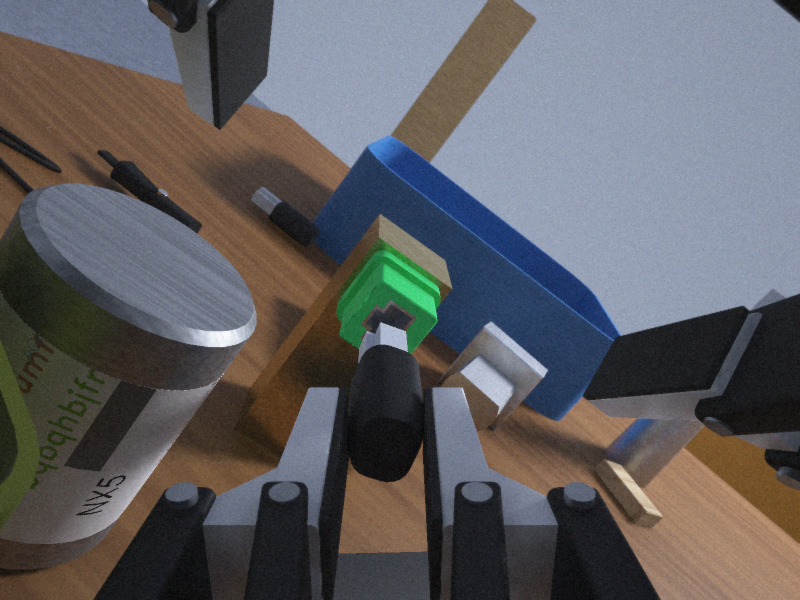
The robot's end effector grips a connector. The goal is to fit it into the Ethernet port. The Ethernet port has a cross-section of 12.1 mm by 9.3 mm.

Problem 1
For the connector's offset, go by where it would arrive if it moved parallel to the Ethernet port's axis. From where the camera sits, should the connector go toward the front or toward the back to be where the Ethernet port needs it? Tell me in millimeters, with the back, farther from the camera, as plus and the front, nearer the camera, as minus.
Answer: +4.3 mm

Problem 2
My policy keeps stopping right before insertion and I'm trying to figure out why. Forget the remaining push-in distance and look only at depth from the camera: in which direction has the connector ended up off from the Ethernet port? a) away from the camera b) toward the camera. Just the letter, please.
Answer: b

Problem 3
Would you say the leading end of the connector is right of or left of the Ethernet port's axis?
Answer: Left

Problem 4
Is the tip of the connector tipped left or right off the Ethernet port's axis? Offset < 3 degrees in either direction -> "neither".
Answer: neither

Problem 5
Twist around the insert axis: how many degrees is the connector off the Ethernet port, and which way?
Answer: 14°, counterclockwise

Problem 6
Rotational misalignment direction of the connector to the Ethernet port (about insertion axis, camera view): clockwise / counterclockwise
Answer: counterclockwise

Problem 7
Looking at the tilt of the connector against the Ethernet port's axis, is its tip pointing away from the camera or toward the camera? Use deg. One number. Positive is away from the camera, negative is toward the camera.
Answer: -1

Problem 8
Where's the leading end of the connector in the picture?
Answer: (384, 346)

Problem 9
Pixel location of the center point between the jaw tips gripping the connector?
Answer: (385, 421)

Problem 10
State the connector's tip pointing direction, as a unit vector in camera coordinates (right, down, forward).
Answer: [-0.03, -0.38, 0.92]

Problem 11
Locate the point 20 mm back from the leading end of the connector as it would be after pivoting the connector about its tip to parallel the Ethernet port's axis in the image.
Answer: (383, 385)

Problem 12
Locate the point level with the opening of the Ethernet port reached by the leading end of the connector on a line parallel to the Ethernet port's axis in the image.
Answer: (384, 313)

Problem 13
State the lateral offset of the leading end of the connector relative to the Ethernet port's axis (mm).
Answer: 4.5
